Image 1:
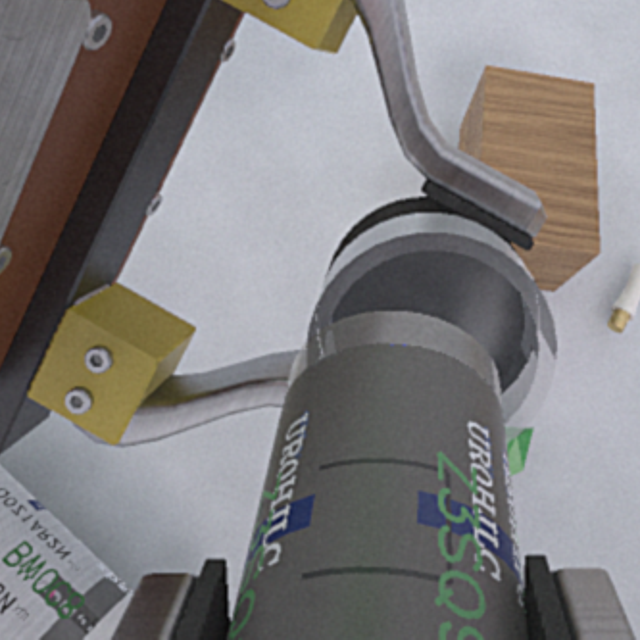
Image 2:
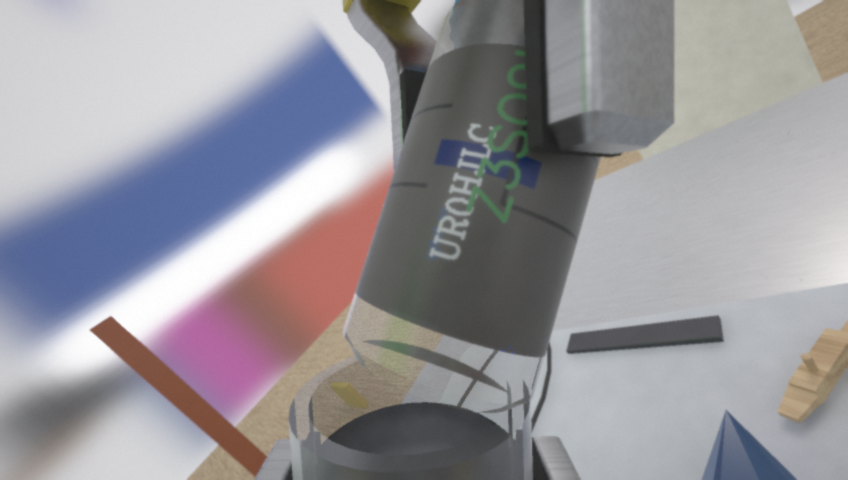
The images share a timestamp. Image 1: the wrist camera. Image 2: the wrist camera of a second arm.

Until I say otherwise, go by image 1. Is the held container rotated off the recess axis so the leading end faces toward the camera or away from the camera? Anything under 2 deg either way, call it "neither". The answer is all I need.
toward
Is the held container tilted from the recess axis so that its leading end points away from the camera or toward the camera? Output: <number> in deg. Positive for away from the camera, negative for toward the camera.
-21
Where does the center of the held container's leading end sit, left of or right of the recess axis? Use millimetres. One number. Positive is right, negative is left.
-4.8
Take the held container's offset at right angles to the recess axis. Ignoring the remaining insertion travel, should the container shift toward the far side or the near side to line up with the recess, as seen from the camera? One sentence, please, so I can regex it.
It should shift toward the near side.
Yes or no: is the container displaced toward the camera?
No
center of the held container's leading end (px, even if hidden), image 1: x=395, y=376
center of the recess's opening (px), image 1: x=431, y=354
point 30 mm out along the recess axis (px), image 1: x=448, y=504
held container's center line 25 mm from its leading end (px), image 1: x=382, y=586
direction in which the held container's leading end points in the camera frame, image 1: [0.03, -0.52, 0.86]
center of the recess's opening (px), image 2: x=410, y=387
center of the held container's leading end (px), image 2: x=432, y=370
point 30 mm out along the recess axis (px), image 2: x=399, y=177
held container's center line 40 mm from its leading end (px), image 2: x=516, y=91
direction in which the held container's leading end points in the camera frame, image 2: [-0.30, 0.95, -0.07]
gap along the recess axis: 4.1 mm
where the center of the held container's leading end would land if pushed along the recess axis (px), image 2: x=433, y=400
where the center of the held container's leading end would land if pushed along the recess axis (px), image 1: x=395, y=361
